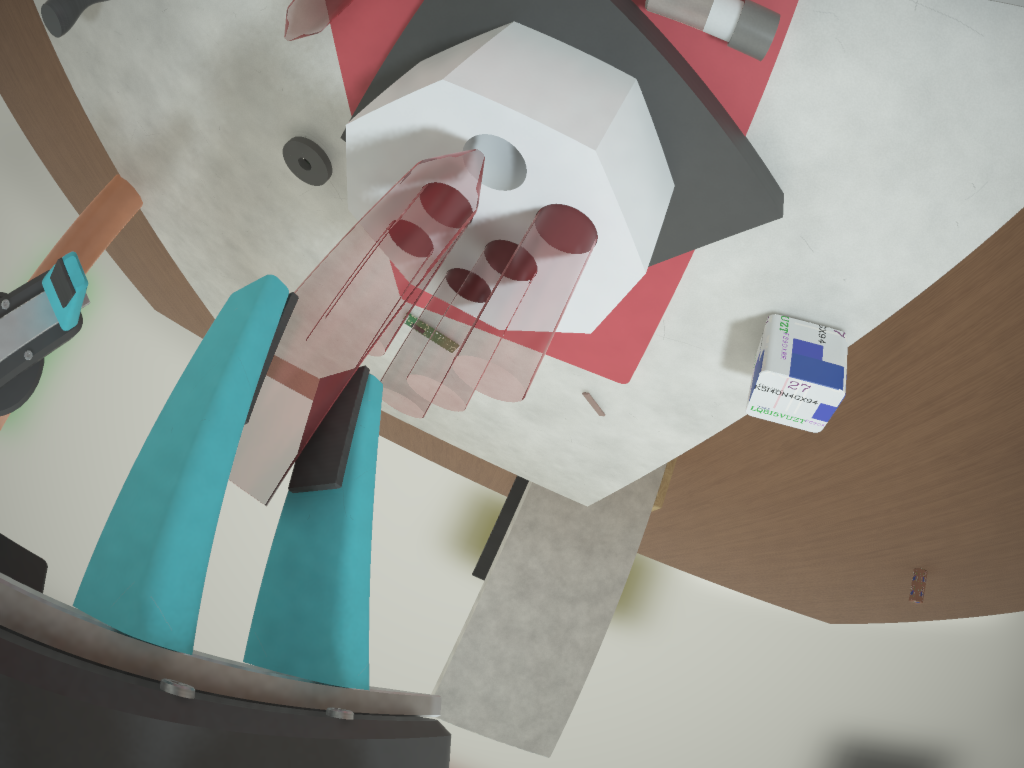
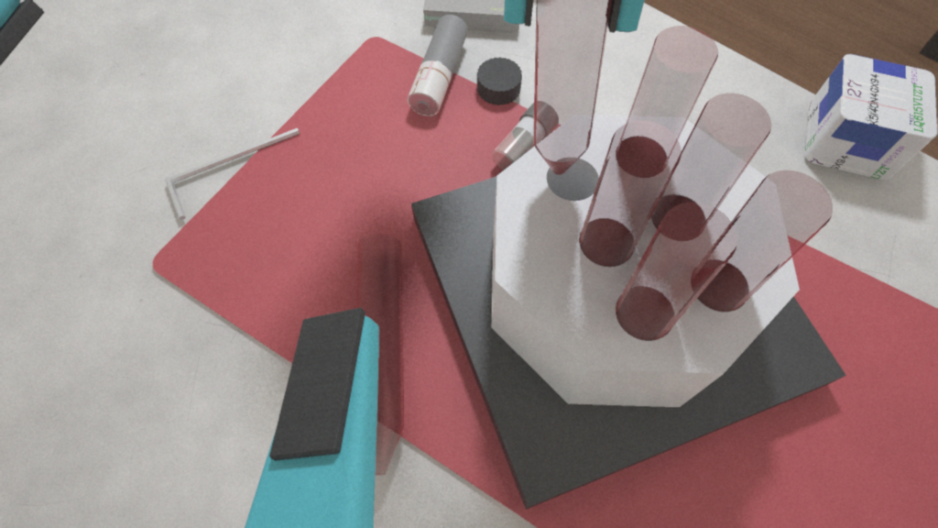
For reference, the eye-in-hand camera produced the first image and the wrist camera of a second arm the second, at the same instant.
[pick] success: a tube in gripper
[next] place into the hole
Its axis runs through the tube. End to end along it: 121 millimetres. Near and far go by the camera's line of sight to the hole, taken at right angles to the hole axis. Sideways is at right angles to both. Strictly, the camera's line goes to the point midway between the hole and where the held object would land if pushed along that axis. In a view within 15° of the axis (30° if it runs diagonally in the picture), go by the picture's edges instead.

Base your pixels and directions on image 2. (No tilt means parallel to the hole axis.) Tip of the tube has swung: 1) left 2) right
2

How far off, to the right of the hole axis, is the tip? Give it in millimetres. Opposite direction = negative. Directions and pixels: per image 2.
-7.0

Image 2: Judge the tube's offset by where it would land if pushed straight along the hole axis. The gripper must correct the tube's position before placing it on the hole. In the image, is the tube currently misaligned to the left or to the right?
To the left
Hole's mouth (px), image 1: [494, 163]
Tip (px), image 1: [476, 156]
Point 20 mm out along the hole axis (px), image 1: [467, 198]
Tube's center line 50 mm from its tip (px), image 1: [390, 251]
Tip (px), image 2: [559, 169]
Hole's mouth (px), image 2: [572, 178]
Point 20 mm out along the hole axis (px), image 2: [579, 152]
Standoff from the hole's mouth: 6.2 mm
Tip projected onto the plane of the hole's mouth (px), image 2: [557, 177]
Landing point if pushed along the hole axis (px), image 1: [485, 146]

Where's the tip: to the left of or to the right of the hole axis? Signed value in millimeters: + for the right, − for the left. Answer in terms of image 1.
-6.0

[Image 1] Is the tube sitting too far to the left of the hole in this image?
Yes

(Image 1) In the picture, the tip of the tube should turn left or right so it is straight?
left

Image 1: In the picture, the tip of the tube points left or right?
right
